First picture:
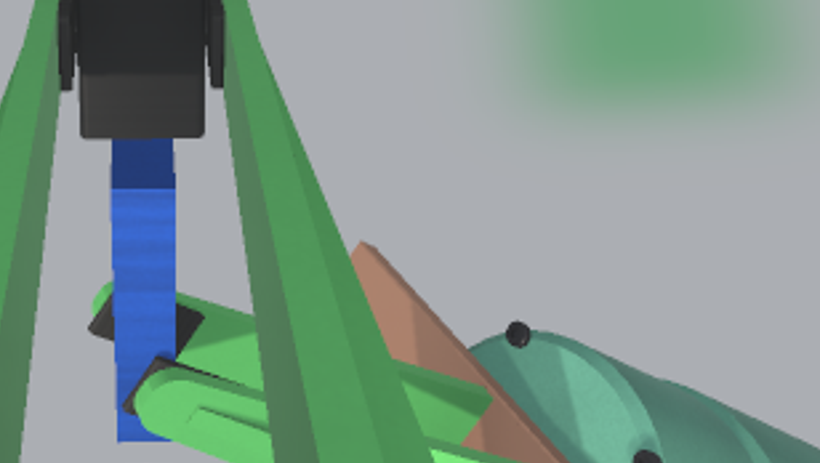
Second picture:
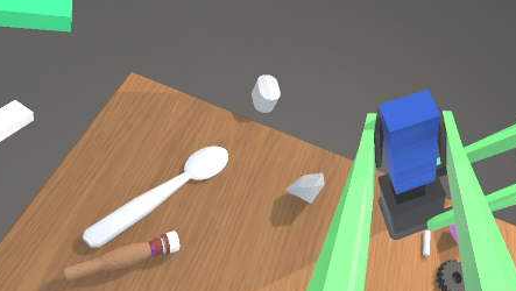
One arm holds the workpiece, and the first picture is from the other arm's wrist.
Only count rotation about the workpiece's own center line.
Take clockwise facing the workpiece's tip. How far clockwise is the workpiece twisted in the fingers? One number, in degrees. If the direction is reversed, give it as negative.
+19
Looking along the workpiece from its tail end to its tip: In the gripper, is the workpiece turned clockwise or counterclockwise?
Counterclockwise
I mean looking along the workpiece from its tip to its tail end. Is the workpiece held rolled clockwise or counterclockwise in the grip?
Clockwise
